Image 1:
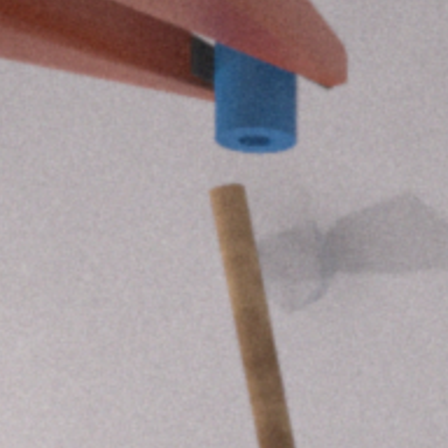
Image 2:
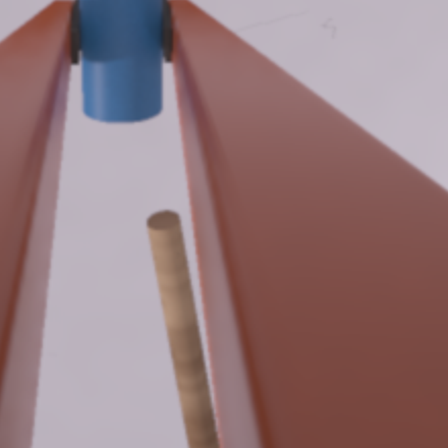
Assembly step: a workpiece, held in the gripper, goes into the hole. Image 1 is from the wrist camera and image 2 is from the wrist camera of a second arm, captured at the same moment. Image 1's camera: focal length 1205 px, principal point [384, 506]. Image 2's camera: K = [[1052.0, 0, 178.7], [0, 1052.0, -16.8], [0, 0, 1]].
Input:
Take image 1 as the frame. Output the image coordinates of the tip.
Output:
[226, 189]

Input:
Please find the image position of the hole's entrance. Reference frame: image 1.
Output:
[255, 141]

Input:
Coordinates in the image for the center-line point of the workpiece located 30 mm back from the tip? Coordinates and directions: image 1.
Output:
[271, 416]

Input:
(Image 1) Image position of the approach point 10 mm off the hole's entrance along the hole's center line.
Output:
[255, 211]

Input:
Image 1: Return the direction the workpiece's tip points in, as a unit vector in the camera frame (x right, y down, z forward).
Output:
[-0.19, -0.98, -0.02]

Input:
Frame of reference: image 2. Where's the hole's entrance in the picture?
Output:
[122, 108]

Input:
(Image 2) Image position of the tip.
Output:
[163, 220]

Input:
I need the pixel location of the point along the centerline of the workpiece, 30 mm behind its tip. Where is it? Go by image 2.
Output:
[194, 392]

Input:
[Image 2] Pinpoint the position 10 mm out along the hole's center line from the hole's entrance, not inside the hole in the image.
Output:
[123, 172]

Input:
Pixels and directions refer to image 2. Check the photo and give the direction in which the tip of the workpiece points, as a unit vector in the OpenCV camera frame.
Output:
[-0.15, -0.92, -0.36]

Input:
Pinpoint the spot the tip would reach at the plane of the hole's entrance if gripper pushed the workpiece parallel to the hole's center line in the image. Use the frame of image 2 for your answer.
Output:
[162, 144]

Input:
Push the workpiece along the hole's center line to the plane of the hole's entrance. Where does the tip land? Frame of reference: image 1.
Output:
[227, 105]

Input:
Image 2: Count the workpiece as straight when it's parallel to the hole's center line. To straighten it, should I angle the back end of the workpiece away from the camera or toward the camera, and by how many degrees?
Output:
Toward the camera, 8 degrees

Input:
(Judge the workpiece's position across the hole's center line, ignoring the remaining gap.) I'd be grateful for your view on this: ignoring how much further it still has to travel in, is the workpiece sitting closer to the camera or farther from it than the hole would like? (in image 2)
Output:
closer

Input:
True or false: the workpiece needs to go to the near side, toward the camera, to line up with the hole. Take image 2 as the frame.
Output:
False

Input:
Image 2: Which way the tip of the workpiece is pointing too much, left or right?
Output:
It points too much to the left.

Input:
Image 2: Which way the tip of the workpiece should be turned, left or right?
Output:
It should be turned to the right.

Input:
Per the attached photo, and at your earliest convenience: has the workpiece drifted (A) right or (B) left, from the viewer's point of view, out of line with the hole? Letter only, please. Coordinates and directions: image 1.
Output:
B

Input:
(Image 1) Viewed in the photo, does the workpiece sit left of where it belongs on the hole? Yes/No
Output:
Yes

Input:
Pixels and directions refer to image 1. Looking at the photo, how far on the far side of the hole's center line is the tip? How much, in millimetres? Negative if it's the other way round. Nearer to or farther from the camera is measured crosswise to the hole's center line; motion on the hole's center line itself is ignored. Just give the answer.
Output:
-14

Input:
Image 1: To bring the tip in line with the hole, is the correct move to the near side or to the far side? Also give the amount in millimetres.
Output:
Far side, 14 mm
